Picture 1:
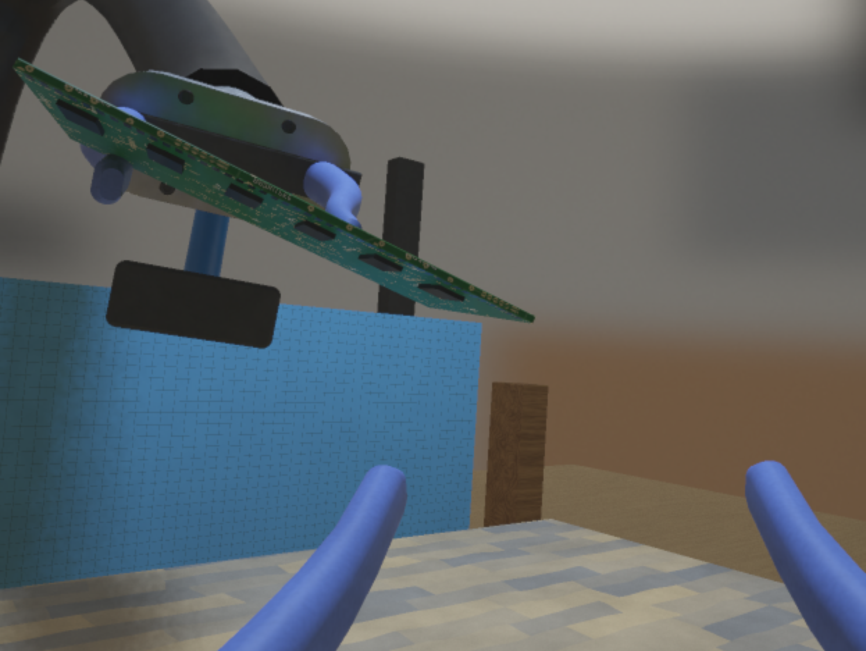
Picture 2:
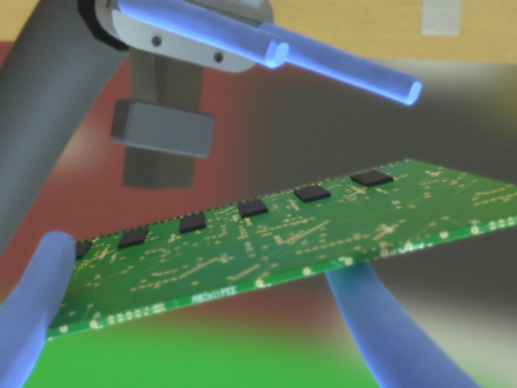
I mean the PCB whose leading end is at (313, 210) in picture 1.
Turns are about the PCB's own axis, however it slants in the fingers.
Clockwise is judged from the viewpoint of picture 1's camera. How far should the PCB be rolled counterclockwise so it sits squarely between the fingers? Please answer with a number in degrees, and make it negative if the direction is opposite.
13
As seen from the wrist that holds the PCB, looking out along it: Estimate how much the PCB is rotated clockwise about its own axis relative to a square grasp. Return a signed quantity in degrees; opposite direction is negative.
-13
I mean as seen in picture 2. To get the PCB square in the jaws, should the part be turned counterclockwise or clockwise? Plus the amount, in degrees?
Clockwise, 13°
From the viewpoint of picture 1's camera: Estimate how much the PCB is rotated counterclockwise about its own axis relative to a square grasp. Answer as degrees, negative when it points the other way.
-13
